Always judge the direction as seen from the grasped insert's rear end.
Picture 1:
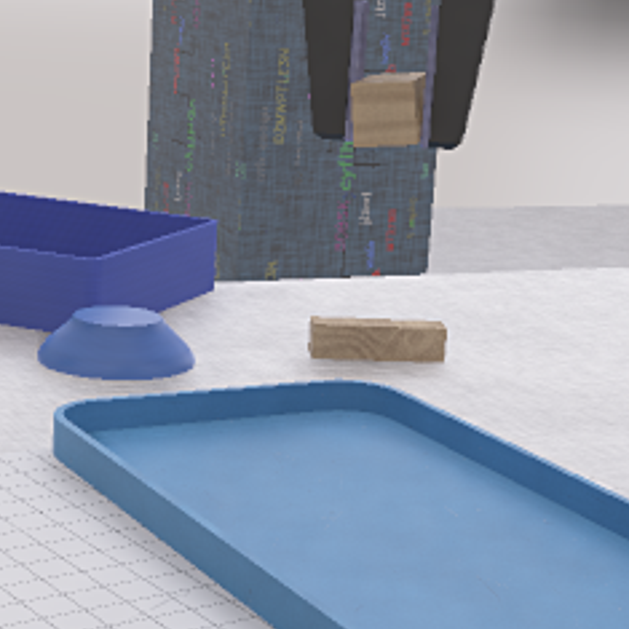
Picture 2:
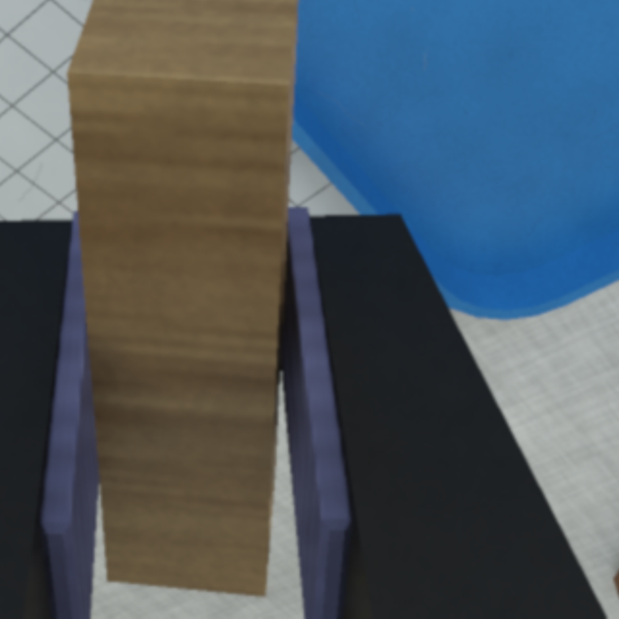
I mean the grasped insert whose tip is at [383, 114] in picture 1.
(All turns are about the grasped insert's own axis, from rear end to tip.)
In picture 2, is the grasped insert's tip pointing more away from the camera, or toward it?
Away

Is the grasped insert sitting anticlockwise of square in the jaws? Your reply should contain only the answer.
No

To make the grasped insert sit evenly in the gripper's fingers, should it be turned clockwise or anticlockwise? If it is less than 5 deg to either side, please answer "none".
Anticlockwise
